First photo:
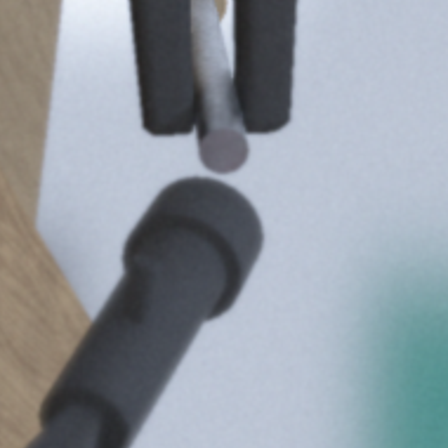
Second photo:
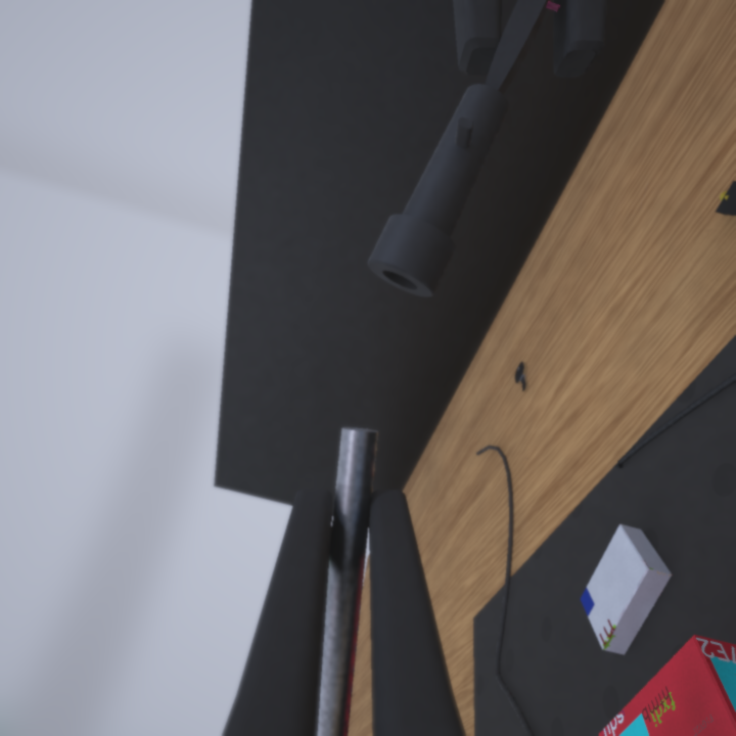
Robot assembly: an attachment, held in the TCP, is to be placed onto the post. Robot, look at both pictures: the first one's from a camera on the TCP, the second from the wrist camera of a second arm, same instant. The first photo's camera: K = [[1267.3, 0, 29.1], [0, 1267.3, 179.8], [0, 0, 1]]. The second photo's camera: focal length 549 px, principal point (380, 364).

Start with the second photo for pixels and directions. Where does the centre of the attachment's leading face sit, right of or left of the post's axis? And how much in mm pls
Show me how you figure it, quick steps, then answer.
Leading end at (399, 280), post at (360, 429)
Gap along the axis ≈ 24.4 mm
Pushed straight on, it lands at (384, 433)
Its miss has a component of 24.8 px right
Scale that way ≈ 6.26 px/mm
Offset = 24.8 / 6.26 = 4.0 mm
Final answer: right, 4.0 mm
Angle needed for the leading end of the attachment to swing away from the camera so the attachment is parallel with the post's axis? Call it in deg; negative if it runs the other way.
3
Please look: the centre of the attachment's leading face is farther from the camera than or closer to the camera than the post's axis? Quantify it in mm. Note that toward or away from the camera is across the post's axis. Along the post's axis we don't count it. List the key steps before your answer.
The second photo: leading end at (399, 280), post at (360, 429)
The first photo: leading end at (206, 228), post at (223, 151)
Let g be the gap along the axis, d the offset away from the second photo's camera, and s the offset to the right in the second photo
s ≈ 4.0 mm
In the second photo it looks 24.1 mm out along the axis: 1.0 g + 0.08 d = 24.1
In the first photo it looks 7.1 mm out along the axis: 0.43 g + 0.87 d - 0.23 s = 7.1
Solving: g = 24.3 mm, d = -2.8 mm
Final answer: closer, 2.8 mm
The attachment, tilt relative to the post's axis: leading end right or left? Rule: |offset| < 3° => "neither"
left
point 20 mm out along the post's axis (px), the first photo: (239, 233)
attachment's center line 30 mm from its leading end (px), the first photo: (99, 403)
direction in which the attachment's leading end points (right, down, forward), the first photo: [0.40, -0.44, 0.81]
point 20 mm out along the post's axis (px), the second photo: (372, 307)
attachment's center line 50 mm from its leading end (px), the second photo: (529, 14)
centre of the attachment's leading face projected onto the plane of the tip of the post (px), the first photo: (191, 128)
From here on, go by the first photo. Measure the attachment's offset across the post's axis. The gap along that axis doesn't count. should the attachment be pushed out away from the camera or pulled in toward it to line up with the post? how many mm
pushed out away from the camera, 3.6 mm
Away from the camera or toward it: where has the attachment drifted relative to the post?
Toward it
